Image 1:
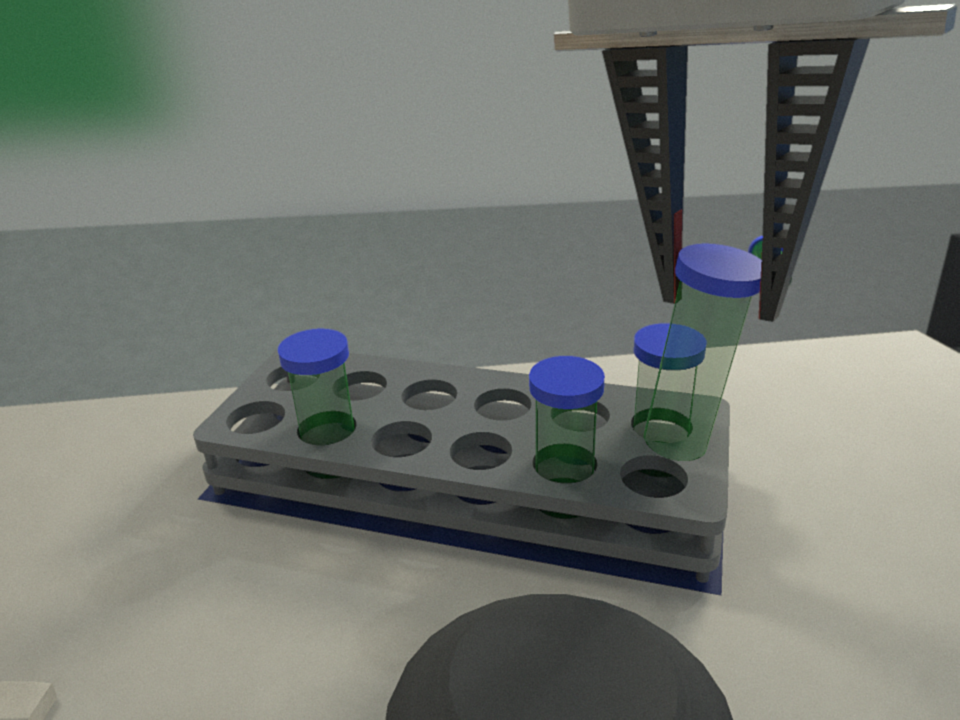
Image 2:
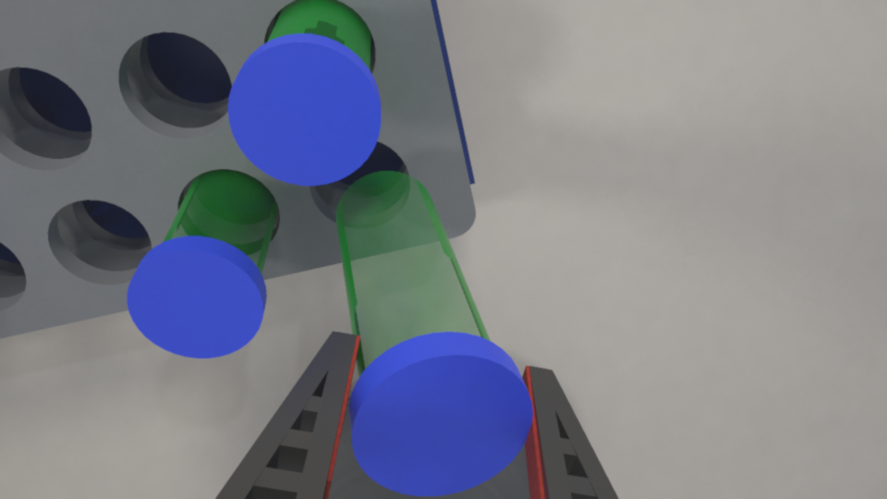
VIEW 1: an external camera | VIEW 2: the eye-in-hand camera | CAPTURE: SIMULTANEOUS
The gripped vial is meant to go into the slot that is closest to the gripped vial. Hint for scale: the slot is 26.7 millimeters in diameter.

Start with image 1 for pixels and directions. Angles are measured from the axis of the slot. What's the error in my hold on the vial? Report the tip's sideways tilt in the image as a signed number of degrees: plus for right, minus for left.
-7°

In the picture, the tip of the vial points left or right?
left

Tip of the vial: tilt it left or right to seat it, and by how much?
Right by 7°

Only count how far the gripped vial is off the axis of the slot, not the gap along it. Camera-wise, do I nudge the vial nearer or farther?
farther

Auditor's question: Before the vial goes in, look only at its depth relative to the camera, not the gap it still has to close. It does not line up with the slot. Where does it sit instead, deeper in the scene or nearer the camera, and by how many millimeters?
Nearer the camera, 1.0 mm

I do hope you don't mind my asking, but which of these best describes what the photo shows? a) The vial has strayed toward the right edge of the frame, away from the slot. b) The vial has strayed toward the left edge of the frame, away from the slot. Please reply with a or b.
a
